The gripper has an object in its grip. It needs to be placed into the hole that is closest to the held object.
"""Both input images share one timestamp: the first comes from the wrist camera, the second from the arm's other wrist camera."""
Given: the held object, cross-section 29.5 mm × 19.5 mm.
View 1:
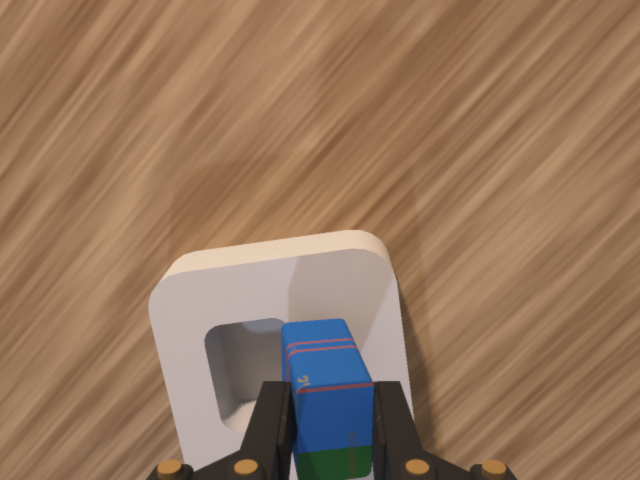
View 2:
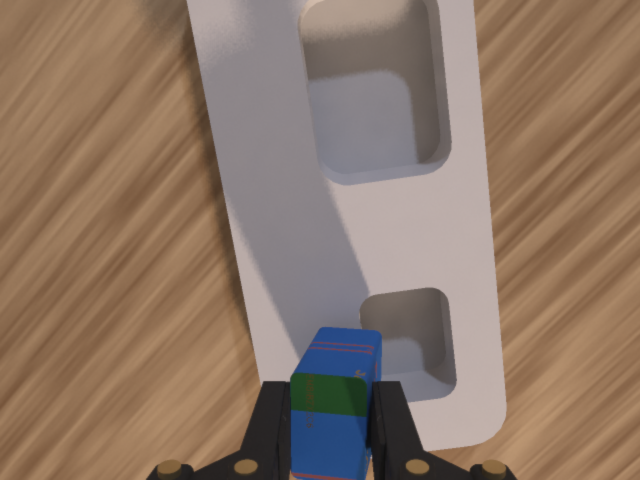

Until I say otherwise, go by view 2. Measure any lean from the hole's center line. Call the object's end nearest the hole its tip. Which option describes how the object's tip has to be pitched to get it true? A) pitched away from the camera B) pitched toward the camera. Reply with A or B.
B

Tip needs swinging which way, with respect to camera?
Toward the camera.

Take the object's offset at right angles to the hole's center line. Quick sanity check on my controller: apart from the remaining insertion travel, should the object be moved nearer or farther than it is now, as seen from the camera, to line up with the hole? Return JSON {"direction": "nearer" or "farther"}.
{"direction": "nearer"}

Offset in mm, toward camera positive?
-3.6 mm

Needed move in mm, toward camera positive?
3.6 mm

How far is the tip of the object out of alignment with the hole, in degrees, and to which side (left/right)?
9.9 degrees, right

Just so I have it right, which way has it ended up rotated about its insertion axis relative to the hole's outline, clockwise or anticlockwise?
Clockwise

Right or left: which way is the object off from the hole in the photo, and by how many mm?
Left, 19.1 mm
